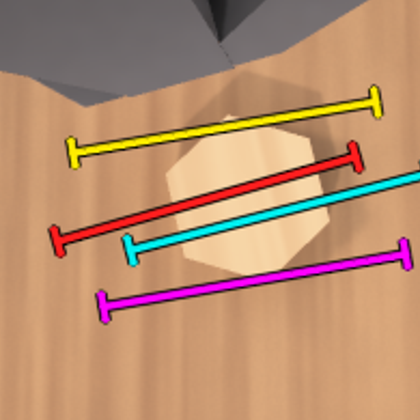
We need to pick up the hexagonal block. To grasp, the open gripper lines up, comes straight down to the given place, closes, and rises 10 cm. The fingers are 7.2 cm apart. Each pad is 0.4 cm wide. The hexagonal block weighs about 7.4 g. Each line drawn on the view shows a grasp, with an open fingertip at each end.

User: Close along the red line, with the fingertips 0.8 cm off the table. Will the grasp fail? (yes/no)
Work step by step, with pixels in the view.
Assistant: Open fingertips: (57, 241) and (355, 156)
Way in: clear.
The fingers overlap it by 0.5 cm from their tips.
Width at the pads: 3.3 cm
Once gripped, the pads press on it head-on.
Weight: about 7.4 g
Center of mass: (249, 198), 0.2 cm horizontally from the middle of where it's gripped
The pads can hold that.
Answer: no
